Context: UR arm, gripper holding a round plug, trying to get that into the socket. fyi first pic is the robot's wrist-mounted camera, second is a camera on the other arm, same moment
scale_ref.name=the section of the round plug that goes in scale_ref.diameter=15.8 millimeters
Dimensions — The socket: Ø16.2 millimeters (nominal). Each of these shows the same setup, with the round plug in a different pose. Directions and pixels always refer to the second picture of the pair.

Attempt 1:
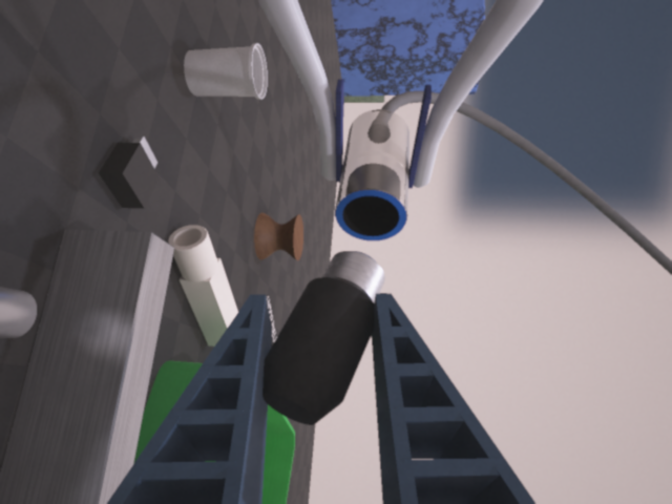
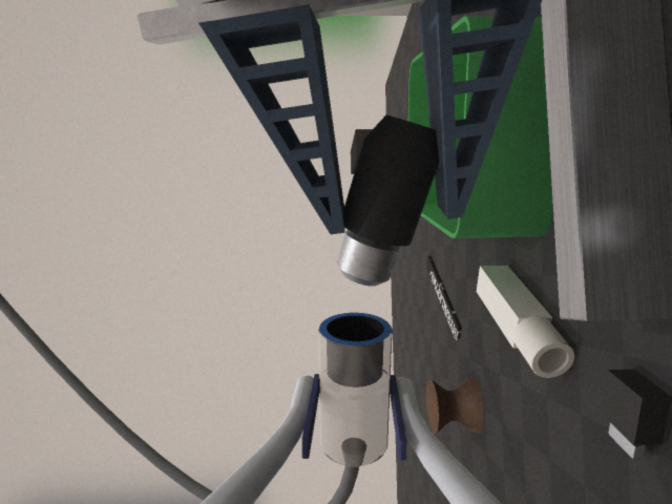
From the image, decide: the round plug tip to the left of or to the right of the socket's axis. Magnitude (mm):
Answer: right, 1 mm
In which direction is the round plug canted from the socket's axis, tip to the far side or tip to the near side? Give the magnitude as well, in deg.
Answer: near side, 1°
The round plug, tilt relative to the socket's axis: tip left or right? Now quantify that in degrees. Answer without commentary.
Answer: left, 16°
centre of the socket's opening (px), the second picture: (355, 327)
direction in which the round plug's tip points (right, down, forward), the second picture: [-0.28, 0.91, 0.30]

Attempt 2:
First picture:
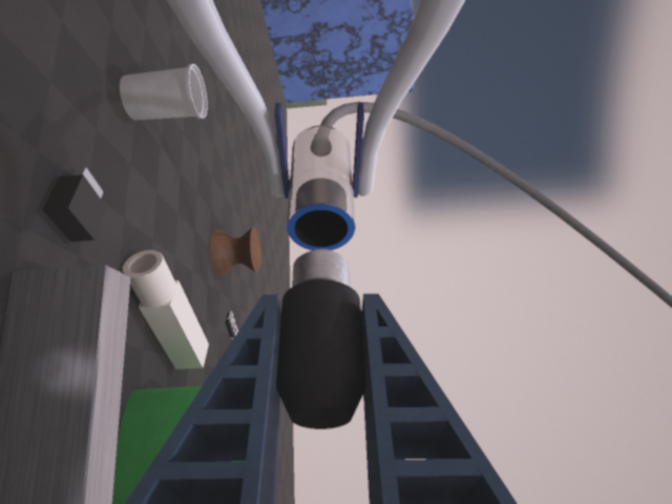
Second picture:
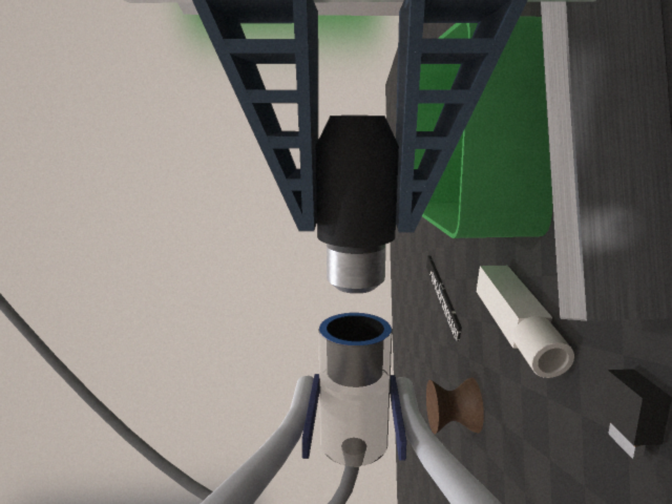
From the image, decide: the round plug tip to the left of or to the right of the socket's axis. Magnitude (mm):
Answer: 0 mm
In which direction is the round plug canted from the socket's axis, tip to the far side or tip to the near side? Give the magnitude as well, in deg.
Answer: 0°
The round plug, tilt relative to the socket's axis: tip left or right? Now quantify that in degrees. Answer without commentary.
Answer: 0°
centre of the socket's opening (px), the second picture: (355, 327)
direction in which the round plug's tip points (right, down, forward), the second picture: [0.00, 0.95, 0.32]

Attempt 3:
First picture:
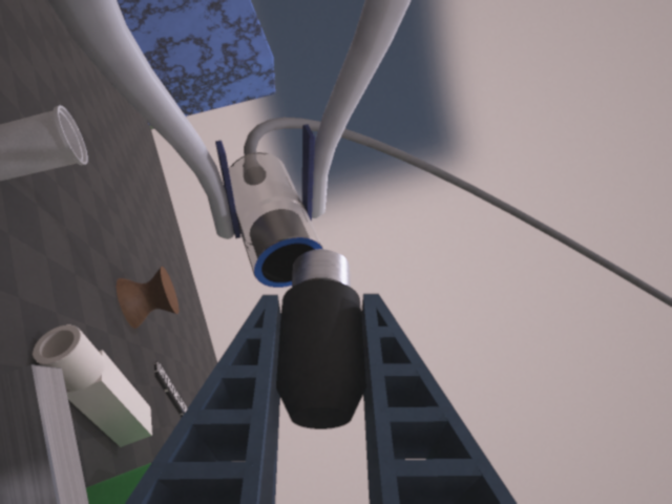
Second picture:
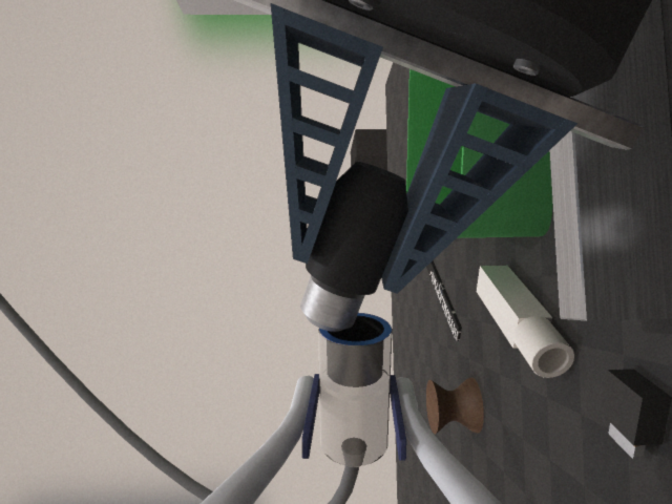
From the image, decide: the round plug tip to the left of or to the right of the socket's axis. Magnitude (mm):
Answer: left, 9 mm
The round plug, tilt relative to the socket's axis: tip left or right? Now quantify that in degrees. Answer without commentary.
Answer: left, 19°
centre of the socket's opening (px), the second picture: (355, 327)
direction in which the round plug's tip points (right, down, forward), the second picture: [-0.33, 0.89, 0.31]

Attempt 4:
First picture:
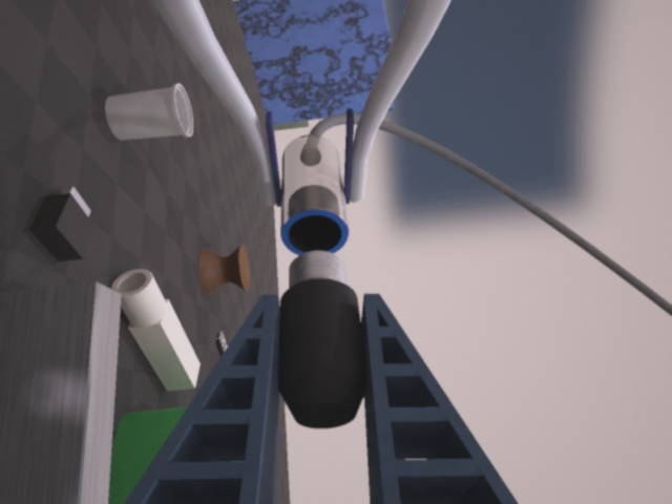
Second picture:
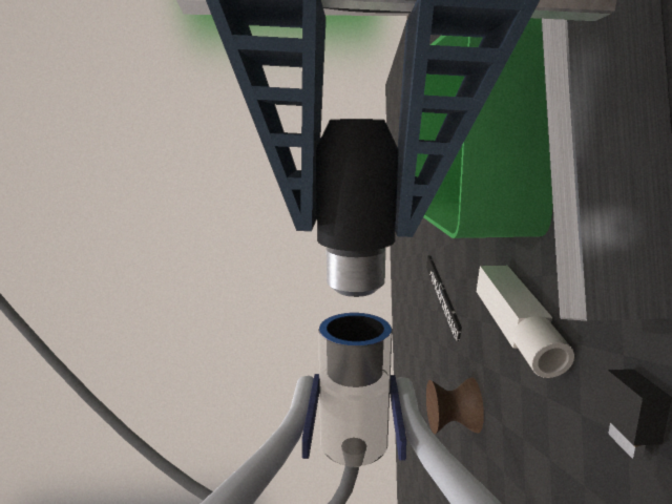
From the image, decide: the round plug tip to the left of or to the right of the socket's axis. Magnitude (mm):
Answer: 0 mm
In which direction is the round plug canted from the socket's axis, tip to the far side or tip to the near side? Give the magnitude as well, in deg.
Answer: 0°
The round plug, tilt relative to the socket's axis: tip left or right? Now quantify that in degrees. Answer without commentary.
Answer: 0°
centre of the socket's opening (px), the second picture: (355, 327)
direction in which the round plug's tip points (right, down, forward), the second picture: [0.00, 0.95, 0.32]

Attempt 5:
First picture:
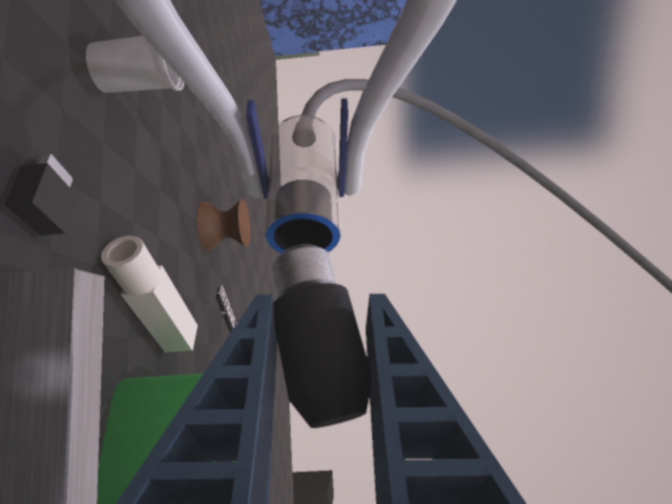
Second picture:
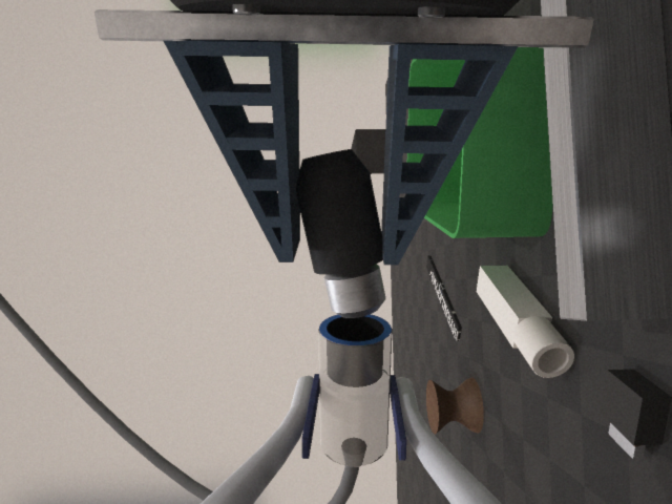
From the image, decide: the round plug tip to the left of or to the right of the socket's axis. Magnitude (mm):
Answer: right, 1 mm
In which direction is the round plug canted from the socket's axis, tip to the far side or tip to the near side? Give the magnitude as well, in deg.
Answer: near side, 7°
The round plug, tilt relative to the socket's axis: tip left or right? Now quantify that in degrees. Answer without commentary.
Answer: right, 12°
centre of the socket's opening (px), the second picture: (355, 327)
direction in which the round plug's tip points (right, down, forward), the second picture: [0.20, 0.96, 0.19]

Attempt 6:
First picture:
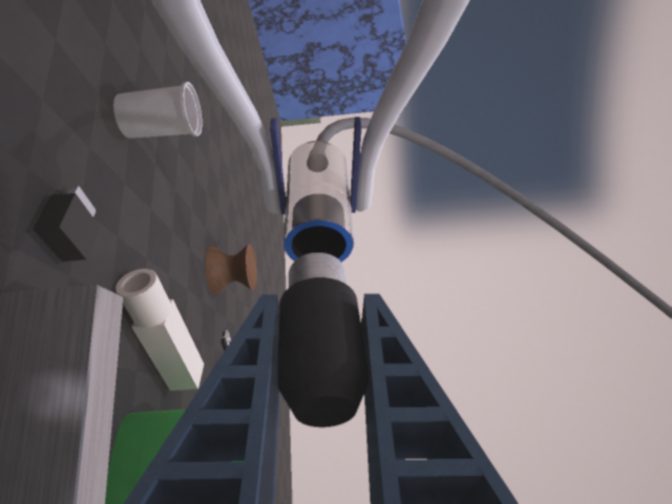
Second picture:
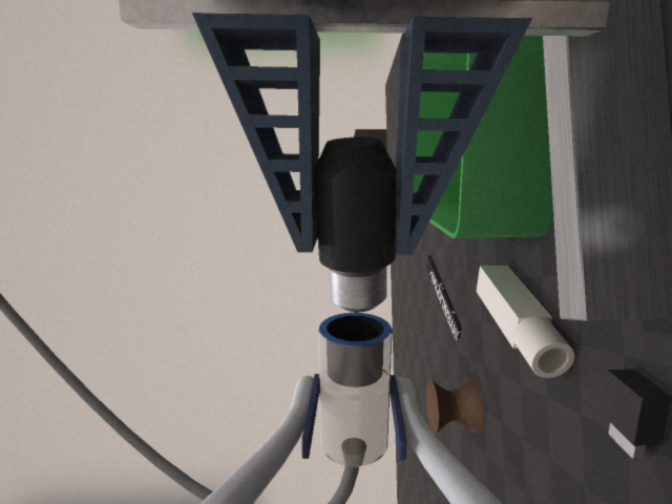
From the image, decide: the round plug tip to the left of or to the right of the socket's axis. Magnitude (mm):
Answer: right, 1 mm
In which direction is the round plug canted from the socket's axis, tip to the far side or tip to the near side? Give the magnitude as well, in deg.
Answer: far side, 5°
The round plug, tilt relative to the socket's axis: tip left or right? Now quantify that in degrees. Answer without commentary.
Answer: right, 2°
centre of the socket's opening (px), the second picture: (355, 327)
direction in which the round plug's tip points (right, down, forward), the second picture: [0.04, 0.91, 0.41]
